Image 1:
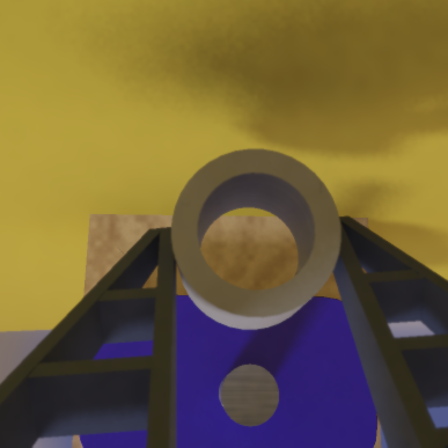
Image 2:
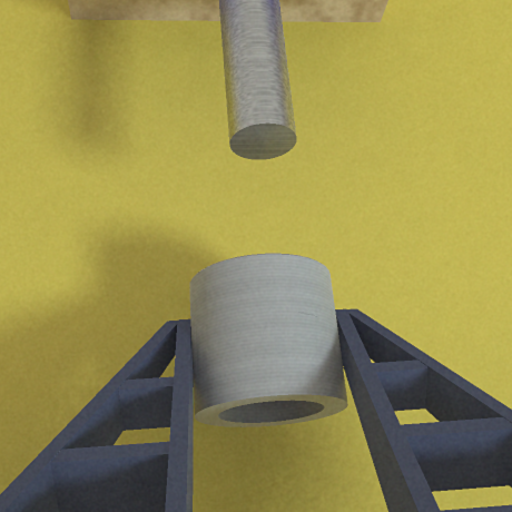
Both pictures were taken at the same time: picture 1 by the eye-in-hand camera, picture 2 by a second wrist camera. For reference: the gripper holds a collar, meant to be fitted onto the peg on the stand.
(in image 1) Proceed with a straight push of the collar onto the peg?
Not yet. Move the collar 19.3 mm down in the image. Then push it straight on.
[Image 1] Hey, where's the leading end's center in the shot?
(248, 255)
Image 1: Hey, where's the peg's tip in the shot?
(250, 394)
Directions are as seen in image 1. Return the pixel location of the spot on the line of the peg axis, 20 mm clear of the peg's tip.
(257, 396)
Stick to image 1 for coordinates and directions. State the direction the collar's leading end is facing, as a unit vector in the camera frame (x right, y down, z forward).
[-0.02, 0.35, 0.94]
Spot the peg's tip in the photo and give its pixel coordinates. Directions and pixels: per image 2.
(263, 142)
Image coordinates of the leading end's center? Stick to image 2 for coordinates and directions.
(259, 280)
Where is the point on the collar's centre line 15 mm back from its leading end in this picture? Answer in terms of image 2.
(268, 380)
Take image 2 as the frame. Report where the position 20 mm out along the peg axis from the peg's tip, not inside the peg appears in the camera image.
(277, 282)
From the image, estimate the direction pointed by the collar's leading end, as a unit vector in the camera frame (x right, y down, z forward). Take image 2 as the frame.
[-0.07, -0.89, 0.45]
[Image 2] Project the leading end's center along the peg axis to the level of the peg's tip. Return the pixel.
(253, 209)
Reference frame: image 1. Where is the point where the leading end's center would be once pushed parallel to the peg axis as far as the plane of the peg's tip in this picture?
(245, 268)
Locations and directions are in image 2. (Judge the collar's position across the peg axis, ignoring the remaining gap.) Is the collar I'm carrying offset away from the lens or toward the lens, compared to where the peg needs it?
It's offset away from the lens.
